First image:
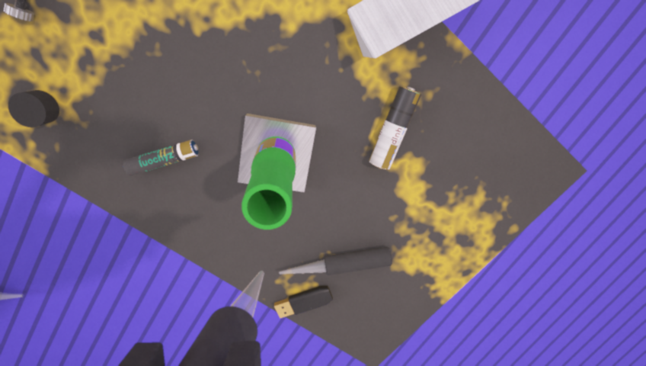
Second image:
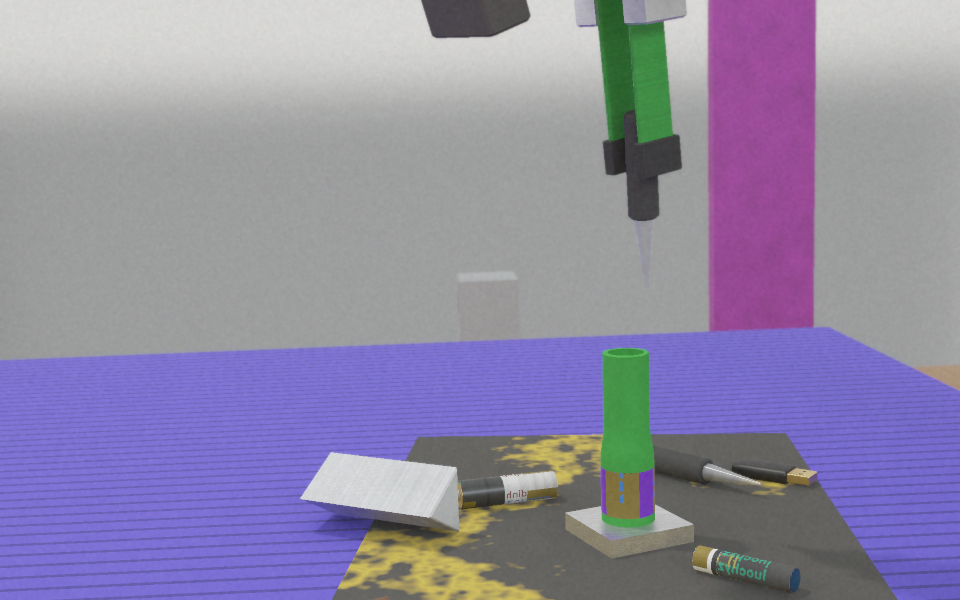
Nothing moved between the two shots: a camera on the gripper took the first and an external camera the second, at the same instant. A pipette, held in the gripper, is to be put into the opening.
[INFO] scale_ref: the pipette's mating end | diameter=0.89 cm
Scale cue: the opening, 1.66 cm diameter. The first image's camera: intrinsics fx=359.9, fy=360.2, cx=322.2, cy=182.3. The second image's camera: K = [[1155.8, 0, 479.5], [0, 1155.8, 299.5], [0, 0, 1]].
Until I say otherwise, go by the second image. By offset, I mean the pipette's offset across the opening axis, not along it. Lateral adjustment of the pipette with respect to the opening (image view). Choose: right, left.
Left
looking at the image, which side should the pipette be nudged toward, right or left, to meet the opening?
left
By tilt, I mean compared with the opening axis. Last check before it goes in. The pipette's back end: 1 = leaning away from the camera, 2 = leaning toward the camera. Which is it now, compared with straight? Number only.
2
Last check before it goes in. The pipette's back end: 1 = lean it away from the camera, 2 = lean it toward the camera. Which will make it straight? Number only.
1
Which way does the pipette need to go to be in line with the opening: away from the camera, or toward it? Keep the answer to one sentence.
It needs to go toward the camera.
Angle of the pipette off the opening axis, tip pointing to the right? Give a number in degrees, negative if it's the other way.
1.6
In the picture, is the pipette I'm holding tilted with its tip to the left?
No
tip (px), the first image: (261, 273)
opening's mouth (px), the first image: (266, 207)
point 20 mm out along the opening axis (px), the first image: (262, 230)
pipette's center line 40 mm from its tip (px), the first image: (225, 343)
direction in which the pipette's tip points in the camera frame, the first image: [0.06, -0.20, 0.98]
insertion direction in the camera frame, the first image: [-0.07, -0.35, 0.93]
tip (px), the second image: (646, 287)
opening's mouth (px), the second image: (625, 352)
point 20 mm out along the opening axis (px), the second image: (624, 308)
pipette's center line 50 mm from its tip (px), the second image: (642, 180)
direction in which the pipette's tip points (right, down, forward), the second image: [0.09, 0.94, 0.34]
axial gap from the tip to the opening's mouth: 28 mm
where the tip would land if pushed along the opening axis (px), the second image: (647, 348)
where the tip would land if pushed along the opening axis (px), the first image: (267, 234)
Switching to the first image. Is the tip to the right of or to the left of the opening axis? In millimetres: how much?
right, 2 mm
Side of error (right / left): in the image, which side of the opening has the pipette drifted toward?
Right
